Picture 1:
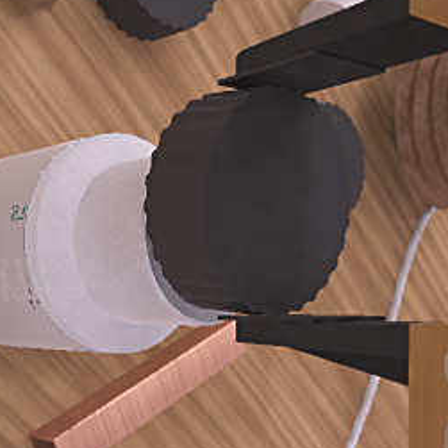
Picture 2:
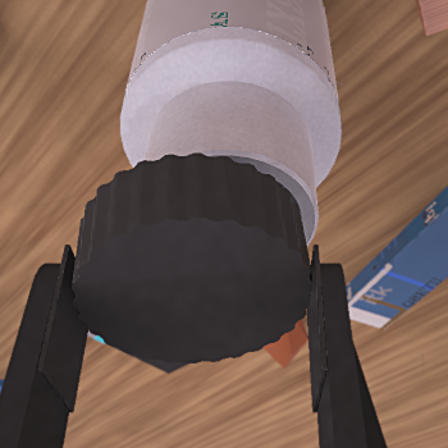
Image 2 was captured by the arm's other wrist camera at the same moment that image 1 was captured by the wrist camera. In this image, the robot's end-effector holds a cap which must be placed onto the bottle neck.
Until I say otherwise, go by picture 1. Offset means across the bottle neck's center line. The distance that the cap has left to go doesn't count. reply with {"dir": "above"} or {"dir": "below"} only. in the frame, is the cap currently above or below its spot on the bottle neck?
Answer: {"dir": "above"}

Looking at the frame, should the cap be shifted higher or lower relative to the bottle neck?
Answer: Lower

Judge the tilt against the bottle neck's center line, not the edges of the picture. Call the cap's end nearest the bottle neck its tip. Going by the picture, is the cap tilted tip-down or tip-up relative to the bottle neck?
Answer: tip-up
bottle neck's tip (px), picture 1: (209, 236)
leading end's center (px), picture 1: (224, 202)
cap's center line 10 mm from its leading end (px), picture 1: (272, 202)
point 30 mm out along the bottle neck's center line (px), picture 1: (366, 223)
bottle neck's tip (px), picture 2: (227, 224)
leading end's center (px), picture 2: (193, 240)
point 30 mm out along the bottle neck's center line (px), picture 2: (220, 389)
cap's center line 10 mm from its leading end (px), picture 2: (195, 289)
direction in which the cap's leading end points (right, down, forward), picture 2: [-0.09, -0.78, 0.62]
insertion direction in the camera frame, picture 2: [0.00, -0.78, 0.62]
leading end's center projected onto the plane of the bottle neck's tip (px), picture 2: (195, 224)
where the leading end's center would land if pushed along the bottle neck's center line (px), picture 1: (208, 204)
